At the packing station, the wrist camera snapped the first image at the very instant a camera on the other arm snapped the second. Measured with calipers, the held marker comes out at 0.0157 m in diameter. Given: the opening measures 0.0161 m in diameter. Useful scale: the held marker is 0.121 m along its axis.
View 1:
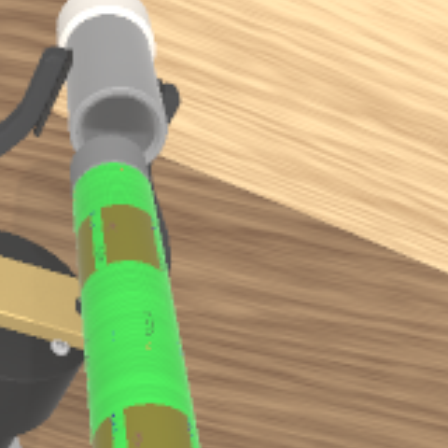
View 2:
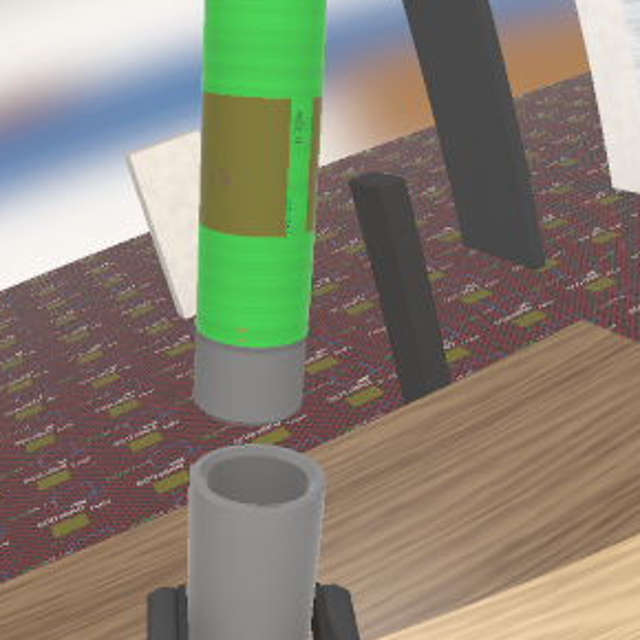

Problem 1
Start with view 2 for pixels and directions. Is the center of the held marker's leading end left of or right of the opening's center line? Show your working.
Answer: Leading end at (247, 404), opening at (258, 474)
Gap along the axis ≈ 12.8 mm
Pushed straight in, it lands at (243, 481)
Its miss has a component of 14.4 px left
Scale that way ≈ 6.55 px/mm
Offset = 14.4 / 6.55 = 2.2 mm
=> left
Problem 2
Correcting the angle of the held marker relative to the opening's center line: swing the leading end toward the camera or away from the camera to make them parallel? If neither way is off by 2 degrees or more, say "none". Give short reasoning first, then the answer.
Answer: If it were straight, the held marker would be seen about 65° from end-on
It's seen about 65° from end-on
Its back end leans 65 - 65 = 0°
=> none
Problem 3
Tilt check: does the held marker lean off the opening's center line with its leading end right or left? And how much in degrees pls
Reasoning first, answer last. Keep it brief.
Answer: Leading end at (247, 404)
50 mm back along its center line: (263, 52)
If it were straight, that would be at (258, 52)
The difference has a component of 5.3 px right
At about 7.71 px/mm, that's 5.3 / 7.71 = 0.7 mm
Its back end leans asin(0.7 / 50) = 1° that way, so its leading end points left
=> 1 degree left
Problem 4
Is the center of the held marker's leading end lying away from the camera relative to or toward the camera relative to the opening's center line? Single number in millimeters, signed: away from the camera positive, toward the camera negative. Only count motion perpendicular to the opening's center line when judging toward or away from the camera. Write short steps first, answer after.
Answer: View 2: leading end at (247, 404), opening at (258, 474)
View 1: leading end at (108, 166), opening at (118, 132)
Let g be the gap along the axis, d the offset away from view 2's camera, and s the offset to the right in view 2
s ≈ -2.2 mm
In view 2 it looks 10.0 mm out along the axis: 0.87 g + 0.49 d = 10.0
In view 1 it looks 6.6 mm out along the axis: 0.47 g - 0.71 d + 0.52 s = 6.6
Solving: g = 12.8 mm, d = -2.4 mm
=> -2.4
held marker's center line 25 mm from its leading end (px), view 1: (117, 234)
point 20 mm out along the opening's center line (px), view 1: (125, 179)
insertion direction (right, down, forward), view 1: [-0.01, -0.53, 0.85]
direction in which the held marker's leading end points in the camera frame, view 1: [-0.02, -0.54, 0.84]
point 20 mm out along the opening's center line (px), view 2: (264, 353)
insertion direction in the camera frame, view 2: [0.00, 0.93, 0.37]
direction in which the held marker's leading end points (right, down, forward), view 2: [-0.01, 0.93, 0.37]
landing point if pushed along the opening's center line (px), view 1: (104, 136)
